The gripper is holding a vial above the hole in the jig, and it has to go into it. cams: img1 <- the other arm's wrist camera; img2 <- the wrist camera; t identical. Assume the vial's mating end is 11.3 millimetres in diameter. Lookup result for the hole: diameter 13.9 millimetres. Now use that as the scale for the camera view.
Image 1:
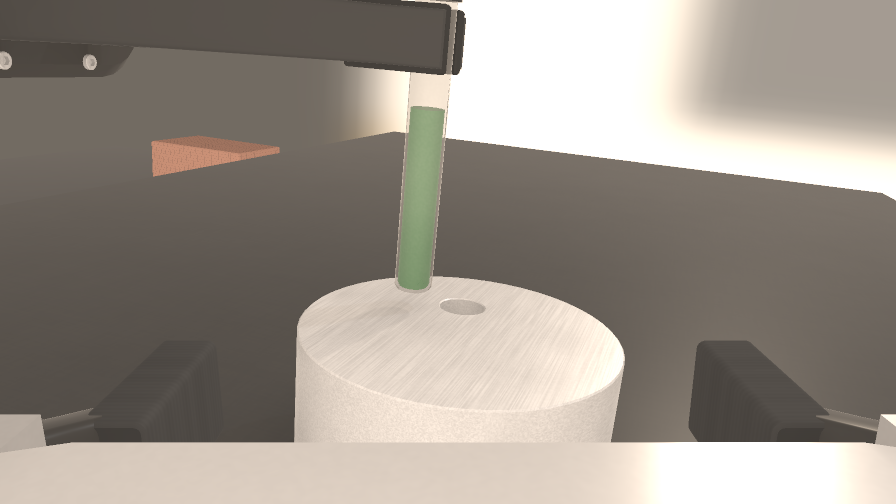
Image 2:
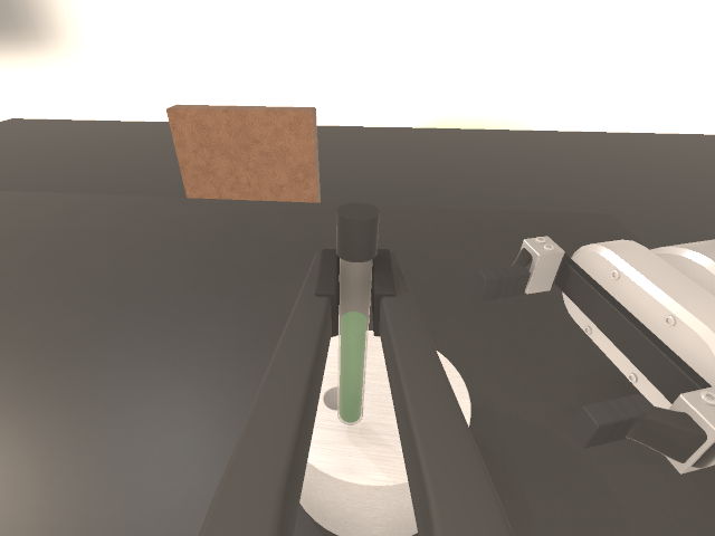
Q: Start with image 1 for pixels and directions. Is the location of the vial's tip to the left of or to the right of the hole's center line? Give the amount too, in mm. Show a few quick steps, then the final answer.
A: Leading end at (413, 286), hole at (462, 306)
Gap along the axis ≈ 5.9 mm
Pushed straight in, it lands at (411, 304)
Its miss has a component of 50.6 px to the left
Scale that way ≈ 3.25 px/mm
Offset = 50.6 / 3.25 = 15.6 mm
=> Left, 15.6 mm

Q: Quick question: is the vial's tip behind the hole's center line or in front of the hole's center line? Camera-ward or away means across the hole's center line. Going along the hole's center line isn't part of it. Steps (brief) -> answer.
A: Image 1: leading end at (413, 286), hole at (462, 306)
Image 2: leading end at (350, 415), hole at (338, 397)
Let g be the gap along the axis, d the offset away from image 1's camera, and s the offset to the right in image 1
s ≈ -15.6 mm
In image 1 it looks 4.3 mm out along the axis: 0.94 g + 0.35 d + 0.01 s = 4.3
In image 2 it looks 4.9 mm across the axis (right is positive): -0.99 d - 0.14 s = 4.9
Solving: g = 5.8 mm, d = -2.7 mm
=> In front

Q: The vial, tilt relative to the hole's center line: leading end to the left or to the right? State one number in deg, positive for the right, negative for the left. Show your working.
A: Leading end at (413, 286)
50 mm back along its center line: (426, 120)
If it were straight, that would be at (425, 119)
The difference has a component of 1.3 px to the right
At about 3.57 px/mm, that's 1.3 / 3.57 = 0.4 mm
Its top leans asin(0.4 / 50) = 0° that way
=> 0

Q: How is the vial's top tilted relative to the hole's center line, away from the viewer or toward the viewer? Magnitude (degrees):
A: Toward, 2°
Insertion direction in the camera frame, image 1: [-0.09, 0.96, 0.28]
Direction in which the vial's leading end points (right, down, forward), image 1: [-0.09, 0.94, 0.31]
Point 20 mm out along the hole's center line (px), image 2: (337, 367)
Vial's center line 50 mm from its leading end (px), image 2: (353, 326)
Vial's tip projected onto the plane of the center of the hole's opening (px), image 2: (350, 424)

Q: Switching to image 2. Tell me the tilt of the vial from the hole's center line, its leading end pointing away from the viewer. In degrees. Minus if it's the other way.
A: -1

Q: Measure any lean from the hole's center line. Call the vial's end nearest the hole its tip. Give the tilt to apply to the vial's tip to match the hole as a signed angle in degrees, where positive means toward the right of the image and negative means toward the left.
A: +2°
